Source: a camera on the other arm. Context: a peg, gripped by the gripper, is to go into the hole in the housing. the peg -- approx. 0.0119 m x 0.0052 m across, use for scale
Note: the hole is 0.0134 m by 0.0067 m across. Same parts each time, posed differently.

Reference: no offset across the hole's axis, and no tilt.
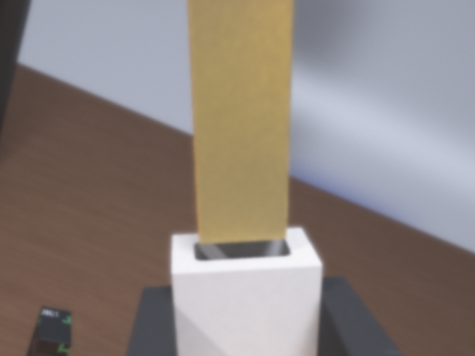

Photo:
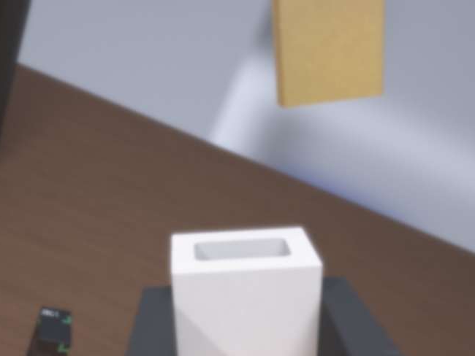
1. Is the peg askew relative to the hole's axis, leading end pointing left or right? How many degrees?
4 degrees right
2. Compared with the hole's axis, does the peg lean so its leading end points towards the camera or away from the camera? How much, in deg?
3 degrees towards
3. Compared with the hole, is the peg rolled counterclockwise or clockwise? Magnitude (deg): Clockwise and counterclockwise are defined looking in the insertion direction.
0 degrees
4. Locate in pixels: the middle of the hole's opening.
x=241, y=249
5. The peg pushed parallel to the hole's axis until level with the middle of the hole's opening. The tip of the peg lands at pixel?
x=319, y=245
